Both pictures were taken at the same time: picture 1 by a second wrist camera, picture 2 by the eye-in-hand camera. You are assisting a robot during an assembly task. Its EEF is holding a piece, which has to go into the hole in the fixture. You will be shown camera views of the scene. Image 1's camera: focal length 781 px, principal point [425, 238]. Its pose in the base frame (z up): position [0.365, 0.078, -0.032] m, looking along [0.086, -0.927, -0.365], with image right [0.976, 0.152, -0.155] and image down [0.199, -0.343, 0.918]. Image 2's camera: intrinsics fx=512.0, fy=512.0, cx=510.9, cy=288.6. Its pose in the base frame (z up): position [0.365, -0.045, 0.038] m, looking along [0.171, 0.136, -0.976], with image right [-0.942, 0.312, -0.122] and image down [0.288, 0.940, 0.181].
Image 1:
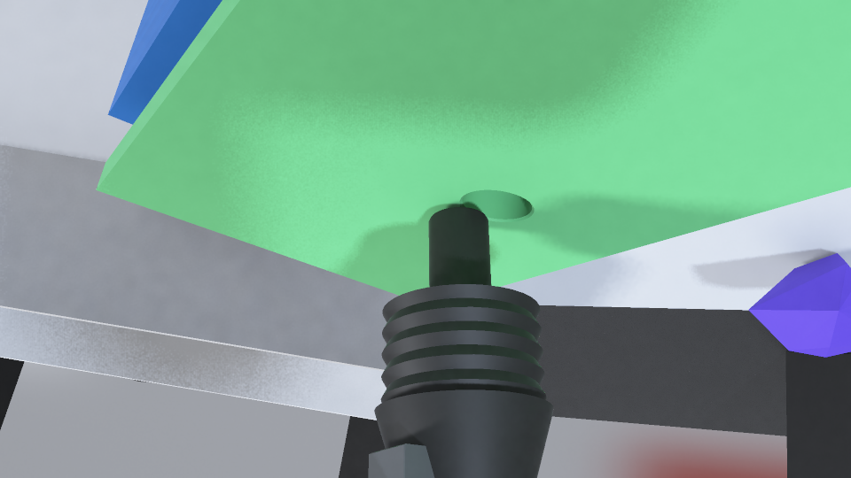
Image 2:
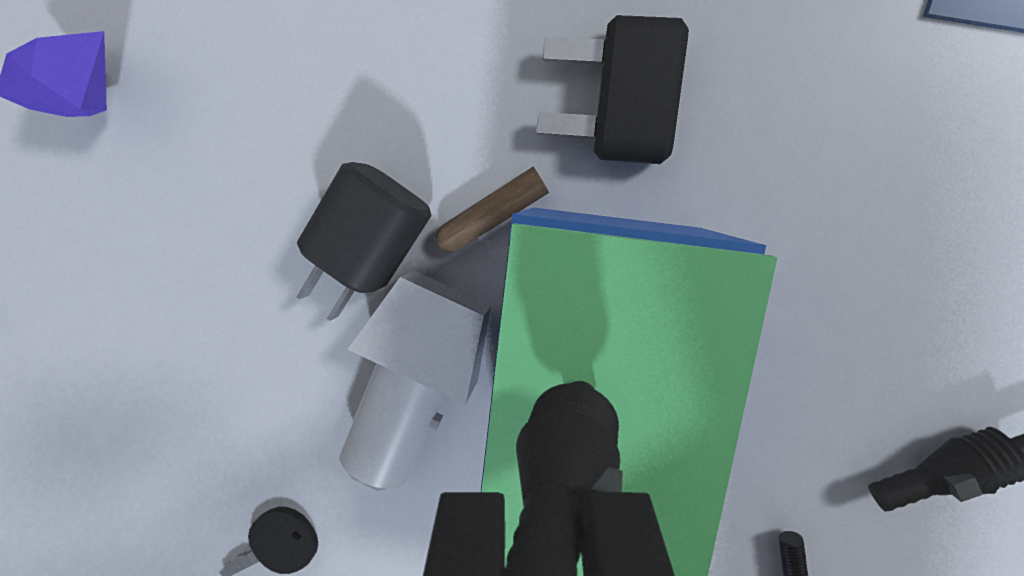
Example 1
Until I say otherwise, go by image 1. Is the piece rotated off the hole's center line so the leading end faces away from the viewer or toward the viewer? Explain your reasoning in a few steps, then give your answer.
If it were straight, the piece would be seen about 67° from end-on
It's seen about 64° from end-on
Its rear end leans 67 - 64 = 3° toward the viewer, so its leading end points away from the viewer
So: Away
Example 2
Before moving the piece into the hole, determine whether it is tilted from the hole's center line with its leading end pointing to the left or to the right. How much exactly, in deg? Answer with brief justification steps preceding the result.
Leading end at [458, 220]
20 mm back along its center line: [463, 391]
If it were straight, that would be at [431, 391]
The difference has a component of 30.9 px to the right
At about 9.54 px/mm, that's 30.9 / 9.54 = 3.2 mm
Its rear end leans asin(3.2 / 20) = 9° that way, so its leading end points to the left
So: Left, 9°
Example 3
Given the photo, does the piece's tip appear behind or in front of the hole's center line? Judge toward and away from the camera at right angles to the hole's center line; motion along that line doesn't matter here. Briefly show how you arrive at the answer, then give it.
Image 1: leading end at [458, 220], hole at [496, 206]
Image 2: leading end at [580, 394], hole at [570, 411]
Let g be the gap along the axis, d the offset away from image 1's camera, and s the offset to the right in image 1
s ≈ -4.1 mm
In image 1 it looks 2.1 mm out along the axis: 0.91 g + 0.41 d + 0.01 s = 2.1
In image 2 it looks -3.8 mm out along the axis: 0.4 g - 0.81 d + 0.42 s = -3.8
Solving: g = 1.0 mm, d = 3.0 mm
So: Behind
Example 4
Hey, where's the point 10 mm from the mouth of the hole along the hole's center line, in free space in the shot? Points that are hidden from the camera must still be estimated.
[485, 291]
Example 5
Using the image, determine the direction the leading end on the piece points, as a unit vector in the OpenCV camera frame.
[-0.01, -0.91, 0.42]
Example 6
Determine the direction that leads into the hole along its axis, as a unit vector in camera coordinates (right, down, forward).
[0.16, -0.92, 0.37]
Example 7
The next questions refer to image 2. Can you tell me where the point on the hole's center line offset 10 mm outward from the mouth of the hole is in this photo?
[569, 432]
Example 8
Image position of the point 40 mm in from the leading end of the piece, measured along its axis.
[549, 530]
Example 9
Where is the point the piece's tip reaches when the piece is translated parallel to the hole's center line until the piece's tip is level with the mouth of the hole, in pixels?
[580, 392]
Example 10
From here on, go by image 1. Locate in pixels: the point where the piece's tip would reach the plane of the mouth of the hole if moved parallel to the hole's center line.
[459, 212]
